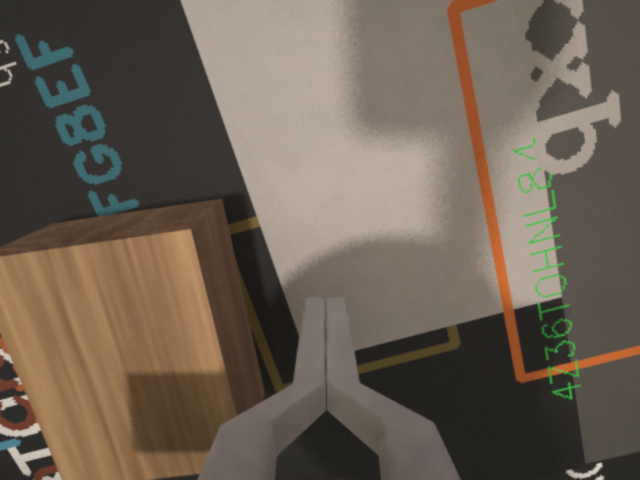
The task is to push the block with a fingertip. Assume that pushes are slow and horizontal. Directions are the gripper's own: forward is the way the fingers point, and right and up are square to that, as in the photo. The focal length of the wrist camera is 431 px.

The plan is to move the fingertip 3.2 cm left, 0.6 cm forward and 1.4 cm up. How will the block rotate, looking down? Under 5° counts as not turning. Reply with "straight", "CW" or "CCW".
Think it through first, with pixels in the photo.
The push goes from (324, 313) to (195, 260).
In the photo, it goes mostly left.
The center of mass is at (146, 339).
The push's line passes above the center of mass.
Pushing left, above the center of mass, turns it counterclockwise.
Answer: CCW

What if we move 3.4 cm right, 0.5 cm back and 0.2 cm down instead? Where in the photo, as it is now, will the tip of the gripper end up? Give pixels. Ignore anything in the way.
(460, 330)

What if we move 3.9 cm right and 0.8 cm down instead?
(467, 331)

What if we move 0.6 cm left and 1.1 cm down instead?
(302, 341)
